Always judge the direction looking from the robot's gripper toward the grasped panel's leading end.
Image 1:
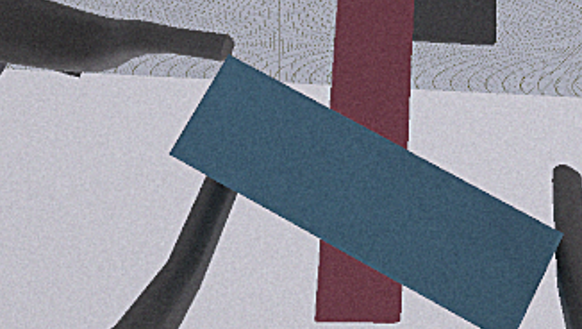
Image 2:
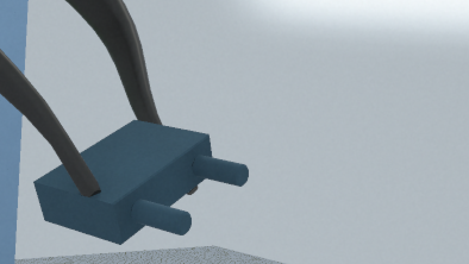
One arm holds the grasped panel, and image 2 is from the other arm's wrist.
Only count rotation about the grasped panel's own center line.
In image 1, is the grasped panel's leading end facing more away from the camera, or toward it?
away
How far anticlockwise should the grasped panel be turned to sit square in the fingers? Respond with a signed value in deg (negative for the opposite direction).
+27
